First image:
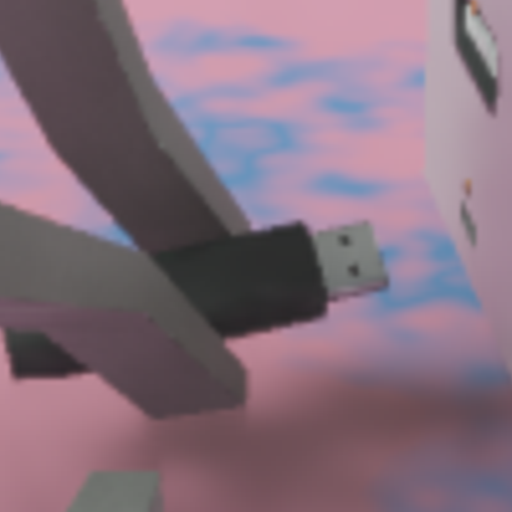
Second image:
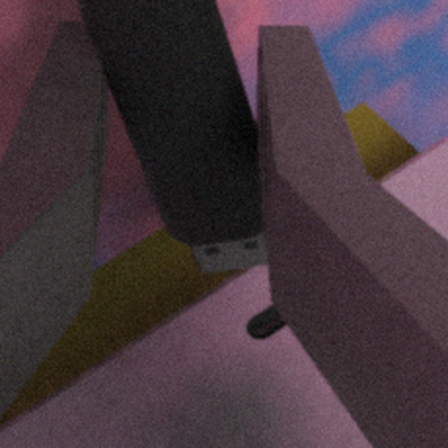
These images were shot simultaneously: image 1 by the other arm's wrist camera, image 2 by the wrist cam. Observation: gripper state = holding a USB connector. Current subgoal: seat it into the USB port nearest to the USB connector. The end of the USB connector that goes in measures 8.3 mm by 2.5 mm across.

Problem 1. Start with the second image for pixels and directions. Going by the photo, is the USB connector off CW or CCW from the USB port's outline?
It's off 36° CW.

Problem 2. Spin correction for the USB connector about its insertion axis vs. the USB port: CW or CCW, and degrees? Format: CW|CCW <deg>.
CCW 36

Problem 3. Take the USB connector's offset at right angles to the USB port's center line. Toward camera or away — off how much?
0.9 mm toward the camera.

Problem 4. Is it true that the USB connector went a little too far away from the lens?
No

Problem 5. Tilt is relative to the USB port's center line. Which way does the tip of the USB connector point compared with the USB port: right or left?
Right

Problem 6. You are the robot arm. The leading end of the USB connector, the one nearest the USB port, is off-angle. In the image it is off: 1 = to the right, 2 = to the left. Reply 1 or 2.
1

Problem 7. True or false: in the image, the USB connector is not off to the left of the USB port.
False

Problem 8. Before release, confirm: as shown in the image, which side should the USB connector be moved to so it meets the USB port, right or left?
Right

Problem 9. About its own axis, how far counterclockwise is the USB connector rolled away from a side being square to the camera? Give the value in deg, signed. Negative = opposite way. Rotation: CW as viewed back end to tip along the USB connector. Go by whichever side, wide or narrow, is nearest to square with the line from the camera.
-15

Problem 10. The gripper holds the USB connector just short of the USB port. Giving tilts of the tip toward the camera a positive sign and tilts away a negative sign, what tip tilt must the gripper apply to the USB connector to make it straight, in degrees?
-4°
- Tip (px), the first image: [379, 254]
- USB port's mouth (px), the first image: [468, 223]
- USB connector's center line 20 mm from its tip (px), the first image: [197, 295]
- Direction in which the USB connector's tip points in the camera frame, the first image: [0.97, -0.22, 0.14]
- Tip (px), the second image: [239, 259]
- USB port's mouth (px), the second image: [283, 311]
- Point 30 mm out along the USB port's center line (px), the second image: [264, 111]
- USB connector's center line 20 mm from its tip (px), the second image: [187, 114]
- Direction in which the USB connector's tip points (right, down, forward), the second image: [0.28, 0.79, 0.55]
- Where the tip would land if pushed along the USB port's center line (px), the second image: [247, 322]
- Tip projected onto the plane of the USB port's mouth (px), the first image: [474, 248]

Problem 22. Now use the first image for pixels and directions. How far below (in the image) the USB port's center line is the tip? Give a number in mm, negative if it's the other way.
2.7

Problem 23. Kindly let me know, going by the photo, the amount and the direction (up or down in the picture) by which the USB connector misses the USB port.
Down, 2.7 mm
